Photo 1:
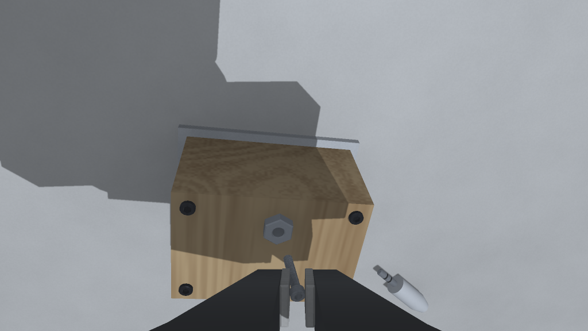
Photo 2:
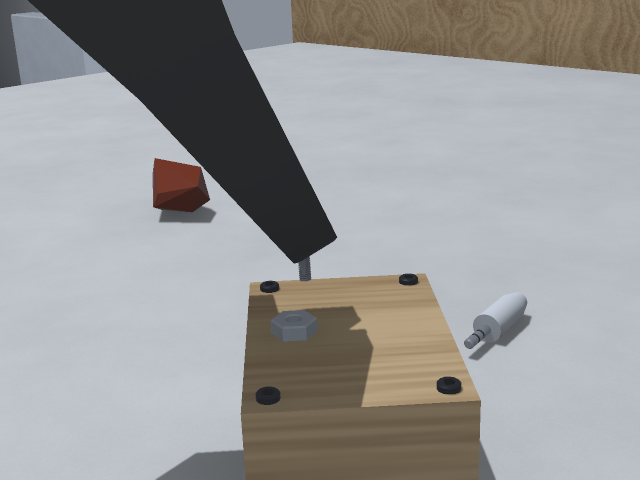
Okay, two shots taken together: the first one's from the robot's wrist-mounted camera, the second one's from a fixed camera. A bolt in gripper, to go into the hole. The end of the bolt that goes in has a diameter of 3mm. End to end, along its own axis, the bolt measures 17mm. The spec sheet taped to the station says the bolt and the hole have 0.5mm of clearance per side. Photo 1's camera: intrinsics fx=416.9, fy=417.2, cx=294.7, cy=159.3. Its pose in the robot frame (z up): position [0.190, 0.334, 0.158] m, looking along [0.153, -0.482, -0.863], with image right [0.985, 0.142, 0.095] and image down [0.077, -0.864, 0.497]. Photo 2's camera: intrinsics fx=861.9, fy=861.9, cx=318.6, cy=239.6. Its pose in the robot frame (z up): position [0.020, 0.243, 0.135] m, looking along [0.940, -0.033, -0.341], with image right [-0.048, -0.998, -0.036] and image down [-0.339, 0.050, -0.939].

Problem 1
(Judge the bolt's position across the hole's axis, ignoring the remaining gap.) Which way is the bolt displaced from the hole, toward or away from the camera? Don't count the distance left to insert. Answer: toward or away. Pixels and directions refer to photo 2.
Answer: away
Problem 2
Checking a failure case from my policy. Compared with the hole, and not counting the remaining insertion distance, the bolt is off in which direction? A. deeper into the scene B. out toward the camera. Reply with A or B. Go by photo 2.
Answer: A
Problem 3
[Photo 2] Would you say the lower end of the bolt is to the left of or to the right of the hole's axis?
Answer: right
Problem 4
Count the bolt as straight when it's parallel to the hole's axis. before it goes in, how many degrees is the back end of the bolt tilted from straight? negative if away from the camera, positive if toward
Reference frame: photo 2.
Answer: -6°
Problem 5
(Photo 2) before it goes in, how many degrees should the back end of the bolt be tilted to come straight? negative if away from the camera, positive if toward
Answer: +6°
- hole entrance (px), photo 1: [278, 233]
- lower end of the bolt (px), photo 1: [287, 257]
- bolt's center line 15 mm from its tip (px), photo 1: [297, 292]
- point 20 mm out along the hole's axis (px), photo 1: [282, 276]
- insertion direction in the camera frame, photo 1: [-0.10, -0.50, 0.86]
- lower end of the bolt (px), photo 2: [305, 279]
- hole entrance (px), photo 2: [293, 318]
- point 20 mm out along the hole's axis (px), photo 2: [289, 239]
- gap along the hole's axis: 8.5 mm
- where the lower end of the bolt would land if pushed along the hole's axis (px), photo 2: [306, 312]
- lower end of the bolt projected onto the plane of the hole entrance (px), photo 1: [285, 240]
